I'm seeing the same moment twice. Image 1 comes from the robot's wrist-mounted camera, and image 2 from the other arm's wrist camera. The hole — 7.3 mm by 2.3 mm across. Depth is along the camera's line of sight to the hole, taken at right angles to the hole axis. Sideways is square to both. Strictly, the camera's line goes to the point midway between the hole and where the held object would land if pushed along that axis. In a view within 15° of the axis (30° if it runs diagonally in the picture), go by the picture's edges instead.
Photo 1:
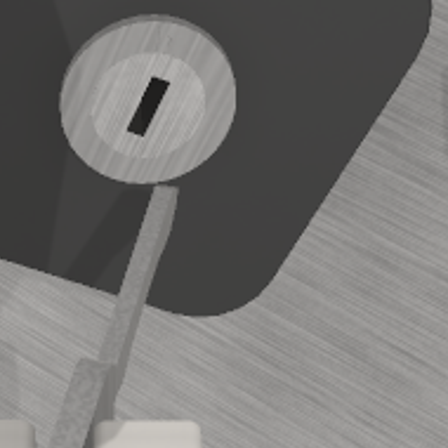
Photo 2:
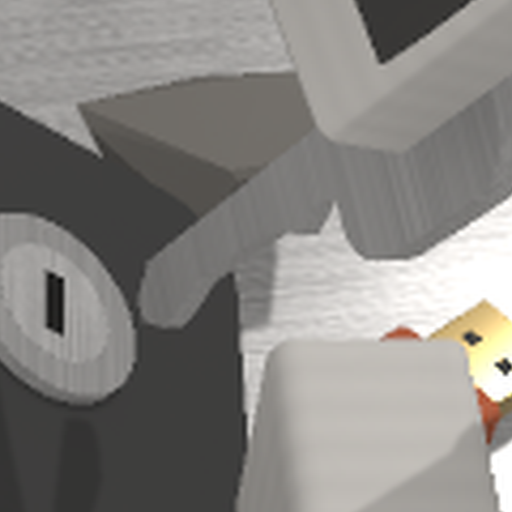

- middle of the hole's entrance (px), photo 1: x=147, y=106
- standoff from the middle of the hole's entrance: 9 mm
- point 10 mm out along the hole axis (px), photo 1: x=152, y=155
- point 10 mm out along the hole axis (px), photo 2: x=123, y=246
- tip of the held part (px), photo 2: x=150, y=309
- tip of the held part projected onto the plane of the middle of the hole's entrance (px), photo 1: x=164, y=151
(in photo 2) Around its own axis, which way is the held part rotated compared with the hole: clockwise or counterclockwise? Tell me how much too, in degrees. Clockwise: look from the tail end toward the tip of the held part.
22 degrees counterclockwise
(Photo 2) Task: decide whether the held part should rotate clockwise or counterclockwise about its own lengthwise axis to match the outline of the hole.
clockwise
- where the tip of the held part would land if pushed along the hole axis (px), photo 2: x=89, y=356
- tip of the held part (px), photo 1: x=168, y=193
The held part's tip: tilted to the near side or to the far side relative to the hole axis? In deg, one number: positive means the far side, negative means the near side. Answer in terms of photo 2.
18
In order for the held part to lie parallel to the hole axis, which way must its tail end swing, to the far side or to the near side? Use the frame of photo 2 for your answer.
far side
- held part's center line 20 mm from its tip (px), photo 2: x=267, y=220
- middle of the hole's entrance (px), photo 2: x=54, y=303
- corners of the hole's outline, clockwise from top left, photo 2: x=44, y=268, x=63, y=278, x=64, y=337, x=45, y=328
